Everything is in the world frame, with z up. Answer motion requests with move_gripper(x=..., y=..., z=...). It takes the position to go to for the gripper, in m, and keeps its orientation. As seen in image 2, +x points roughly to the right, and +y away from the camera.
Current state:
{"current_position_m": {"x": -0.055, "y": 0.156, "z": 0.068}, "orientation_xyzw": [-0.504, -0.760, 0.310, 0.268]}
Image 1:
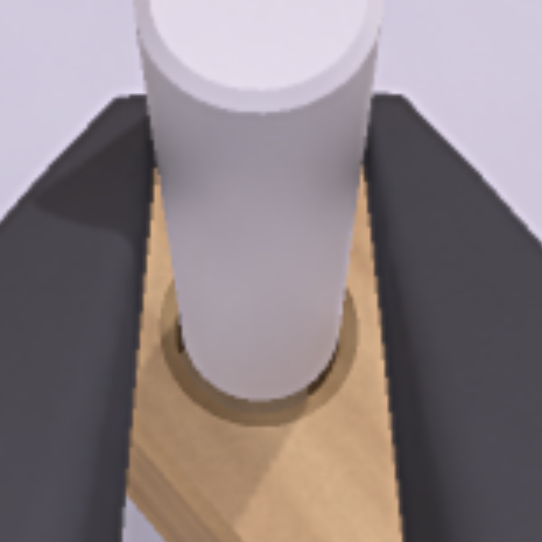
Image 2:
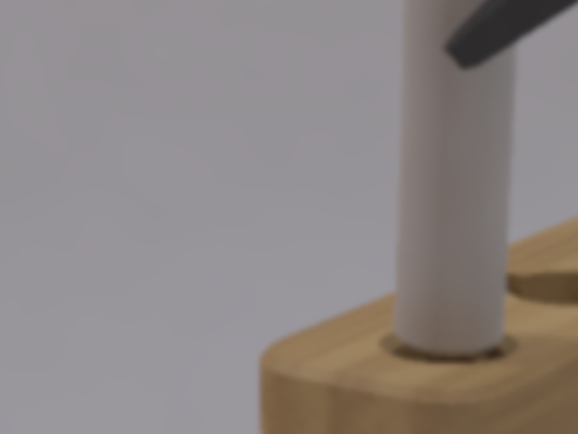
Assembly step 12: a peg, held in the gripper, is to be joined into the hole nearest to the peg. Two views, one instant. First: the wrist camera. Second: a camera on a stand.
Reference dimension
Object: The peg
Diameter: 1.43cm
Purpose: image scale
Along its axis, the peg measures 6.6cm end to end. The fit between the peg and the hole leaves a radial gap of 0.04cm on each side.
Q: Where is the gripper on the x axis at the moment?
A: -0.055 m
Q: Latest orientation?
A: [-0.504, -0.760, 0.310, 0.268]
